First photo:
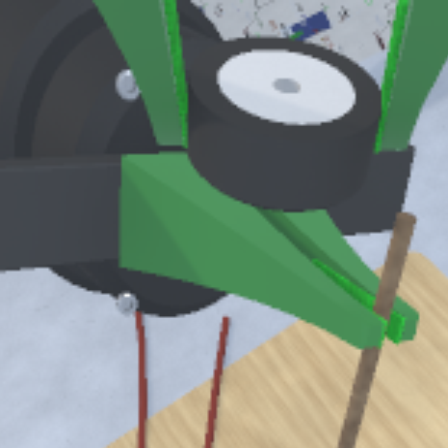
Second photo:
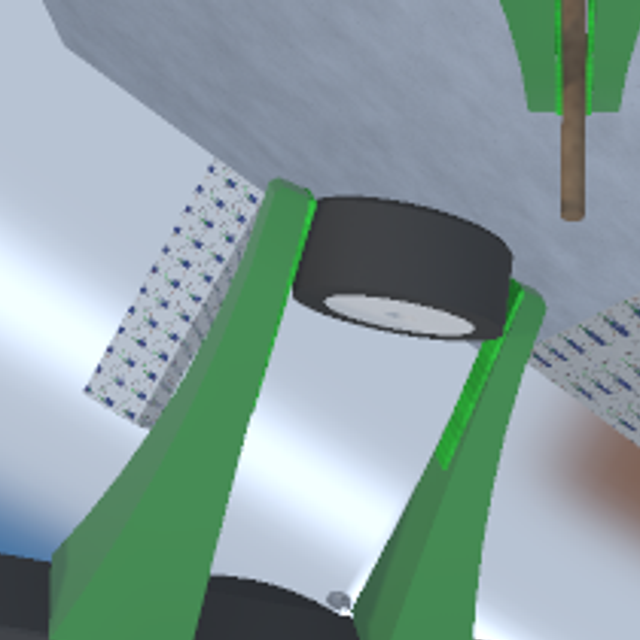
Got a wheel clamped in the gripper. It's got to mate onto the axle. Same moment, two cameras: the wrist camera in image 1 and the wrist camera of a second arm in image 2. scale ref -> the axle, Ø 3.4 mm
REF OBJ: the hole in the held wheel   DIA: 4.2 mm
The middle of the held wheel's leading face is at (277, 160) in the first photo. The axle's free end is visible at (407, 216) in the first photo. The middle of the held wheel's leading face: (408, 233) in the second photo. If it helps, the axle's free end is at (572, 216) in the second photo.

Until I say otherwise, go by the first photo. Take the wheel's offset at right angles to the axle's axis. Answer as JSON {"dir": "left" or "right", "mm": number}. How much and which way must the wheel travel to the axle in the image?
{"dir": "right", "mm": 22.4}

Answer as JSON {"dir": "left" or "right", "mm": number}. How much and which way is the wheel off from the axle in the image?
{"dir": "left", "mm": 22.4}

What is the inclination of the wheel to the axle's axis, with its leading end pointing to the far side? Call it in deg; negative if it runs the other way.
+10.9

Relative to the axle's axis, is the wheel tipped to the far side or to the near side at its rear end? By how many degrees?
Near side, 10.9 degrees

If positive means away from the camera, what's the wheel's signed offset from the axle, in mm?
-7.6 mm

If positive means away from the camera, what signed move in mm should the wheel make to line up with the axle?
+7.6 mm
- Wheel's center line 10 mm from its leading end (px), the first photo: (286, 89)
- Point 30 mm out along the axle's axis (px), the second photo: (570, 430)
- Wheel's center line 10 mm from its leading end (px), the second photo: (400, 312)
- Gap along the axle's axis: 6.3 mm
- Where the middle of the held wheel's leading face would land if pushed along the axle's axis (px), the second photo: (408, 184)
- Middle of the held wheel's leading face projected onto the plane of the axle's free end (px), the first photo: (270, 203)
